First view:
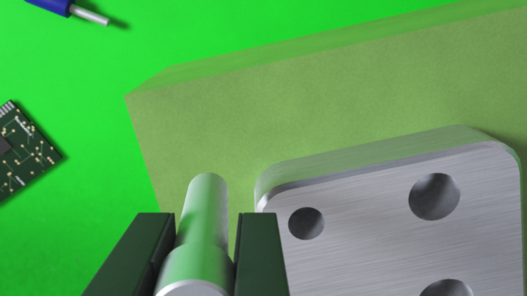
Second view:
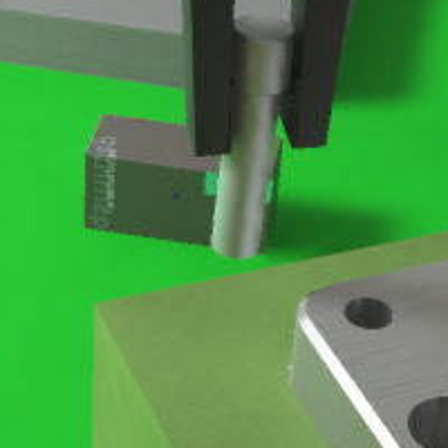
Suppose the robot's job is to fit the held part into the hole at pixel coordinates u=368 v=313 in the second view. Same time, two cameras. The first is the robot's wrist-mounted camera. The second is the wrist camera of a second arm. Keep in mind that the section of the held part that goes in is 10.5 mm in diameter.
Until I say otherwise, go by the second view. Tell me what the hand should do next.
Swing the held part's rear end 2° to the left and 3° toward the viewer, pivoting on its leading end. Move the held part 30.6 mm to the right and 6.4 mm toward the viewer. Then push it straight in.
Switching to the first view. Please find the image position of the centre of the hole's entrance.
(306, 223)
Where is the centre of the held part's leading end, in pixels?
(208, 191)
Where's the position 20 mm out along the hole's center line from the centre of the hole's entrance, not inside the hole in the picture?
(316, 261)
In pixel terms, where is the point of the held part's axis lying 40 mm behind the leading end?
(198, 275)
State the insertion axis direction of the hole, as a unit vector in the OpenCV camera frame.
[-0.03, -0.31, 0.95]
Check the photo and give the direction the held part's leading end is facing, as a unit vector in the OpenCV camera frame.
[-0.08, -0.27, 0.96]
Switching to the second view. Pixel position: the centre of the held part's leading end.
(235, 245)
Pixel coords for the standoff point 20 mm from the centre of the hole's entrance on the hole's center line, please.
(380, 239)
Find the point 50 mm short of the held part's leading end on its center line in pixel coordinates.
(263, 35)
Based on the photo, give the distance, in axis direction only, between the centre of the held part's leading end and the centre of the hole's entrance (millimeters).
9.4 mm
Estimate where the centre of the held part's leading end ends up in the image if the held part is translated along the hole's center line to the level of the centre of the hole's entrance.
(232, 279)
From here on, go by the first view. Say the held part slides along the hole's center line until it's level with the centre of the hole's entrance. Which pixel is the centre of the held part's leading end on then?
(211, 177)
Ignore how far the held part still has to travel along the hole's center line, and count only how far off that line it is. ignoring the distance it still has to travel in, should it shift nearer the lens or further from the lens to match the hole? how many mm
further from the lens, 16.2 mm
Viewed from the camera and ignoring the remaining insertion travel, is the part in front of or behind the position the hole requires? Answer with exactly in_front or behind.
in_front
